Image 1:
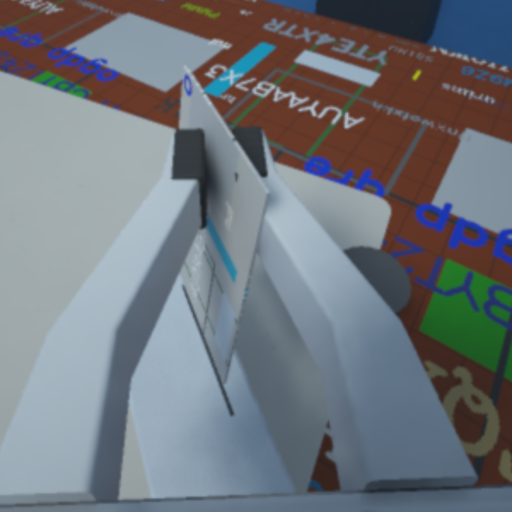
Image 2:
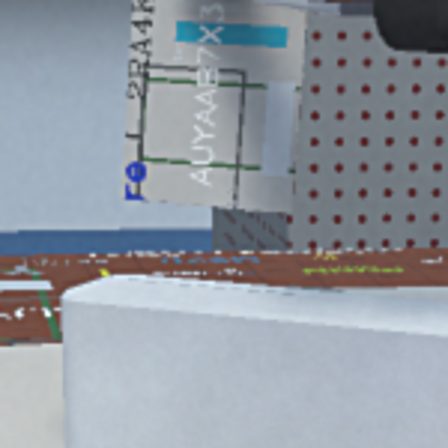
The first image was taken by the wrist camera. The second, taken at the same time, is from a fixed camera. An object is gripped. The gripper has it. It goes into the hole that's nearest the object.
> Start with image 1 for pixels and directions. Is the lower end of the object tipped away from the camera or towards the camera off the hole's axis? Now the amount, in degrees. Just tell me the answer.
towards, 1°

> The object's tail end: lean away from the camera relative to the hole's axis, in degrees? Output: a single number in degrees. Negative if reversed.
1

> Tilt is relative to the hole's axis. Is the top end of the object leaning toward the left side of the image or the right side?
Right side

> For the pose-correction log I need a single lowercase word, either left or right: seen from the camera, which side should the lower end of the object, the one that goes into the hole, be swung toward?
right

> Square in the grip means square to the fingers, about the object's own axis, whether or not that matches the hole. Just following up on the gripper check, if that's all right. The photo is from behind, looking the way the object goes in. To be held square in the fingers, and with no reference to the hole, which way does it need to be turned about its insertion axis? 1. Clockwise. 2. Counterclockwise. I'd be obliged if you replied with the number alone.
1

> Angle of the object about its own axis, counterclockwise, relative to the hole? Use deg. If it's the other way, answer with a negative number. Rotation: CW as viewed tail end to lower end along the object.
1

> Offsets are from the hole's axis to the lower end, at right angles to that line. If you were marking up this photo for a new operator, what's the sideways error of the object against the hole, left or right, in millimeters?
Left, 2.6 mm

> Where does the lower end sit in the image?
(194, 309)

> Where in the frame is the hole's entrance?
(205, 342)

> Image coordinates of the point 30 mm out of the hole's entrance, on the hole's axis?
(201, 300)

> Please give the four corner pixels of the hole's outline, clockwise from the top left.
(181, 286), (185, 285), (233, 412), (229, 414)

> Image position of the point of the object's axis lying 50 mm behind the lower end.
(207, 214)

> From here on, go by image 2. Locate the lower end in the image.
(205, 206)

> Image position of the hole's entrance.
(211, 286)

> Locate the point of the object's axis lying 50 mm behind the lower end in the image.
(217, 28)

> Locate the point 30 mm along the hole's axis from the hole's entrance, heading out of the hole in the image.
(212, 184)

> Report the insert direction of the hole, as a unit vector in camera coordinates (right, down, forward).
[-0.01, 0.94, 0.34]

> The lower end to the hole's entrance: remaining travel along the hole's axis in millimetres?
23.8 mm

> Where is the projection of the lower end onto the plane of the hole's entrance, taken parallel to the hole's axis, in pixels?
(204, 287)

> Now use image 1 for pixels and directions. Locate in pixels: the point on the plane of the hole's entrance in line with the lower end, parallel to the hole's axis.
(198, 342)

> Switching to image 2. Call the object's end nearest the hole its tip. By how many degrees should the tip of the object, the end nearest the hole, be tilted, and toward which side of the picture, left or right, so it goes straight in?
4° to the right
